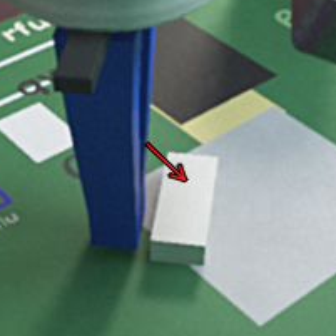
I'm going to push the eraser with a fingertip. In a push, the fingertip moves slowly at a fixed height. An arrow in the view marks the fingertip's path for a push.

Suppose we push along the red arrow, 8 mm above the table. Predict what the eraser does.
It slides, and turns clockwise by about 35° (seen from above).
